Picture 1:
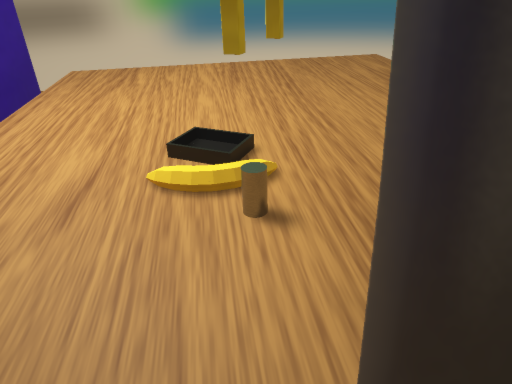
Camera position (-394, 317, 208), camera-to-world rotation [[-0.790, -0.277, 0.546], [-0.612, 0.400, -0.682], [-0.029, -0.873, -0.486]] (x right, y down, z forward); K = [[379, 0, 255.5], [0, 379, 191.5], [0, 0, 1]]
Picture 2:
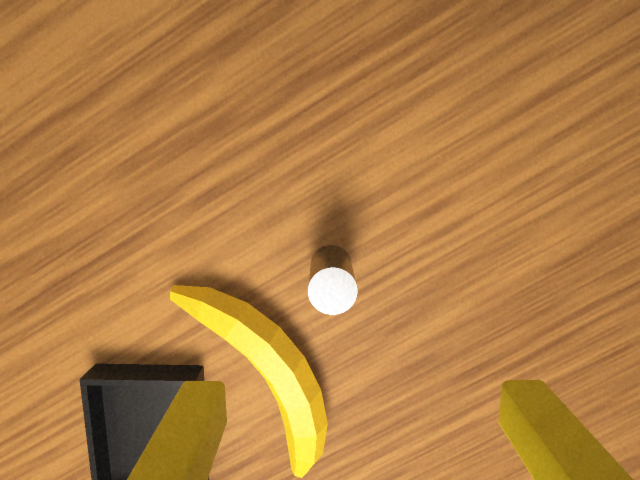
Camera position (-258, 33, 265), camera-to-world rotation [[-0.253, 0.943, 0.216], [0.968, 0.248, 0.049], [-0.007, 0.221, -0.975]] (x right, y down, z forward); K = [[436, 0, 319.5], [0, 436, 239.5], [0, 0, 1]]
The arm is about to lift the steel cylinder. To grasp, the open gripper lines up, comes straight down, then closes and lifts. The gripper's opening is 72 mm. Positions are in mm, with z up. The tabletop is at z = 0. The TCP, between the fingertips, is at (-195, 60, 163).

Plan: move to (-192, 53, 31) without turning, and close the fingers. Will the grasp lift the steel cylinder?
Yes
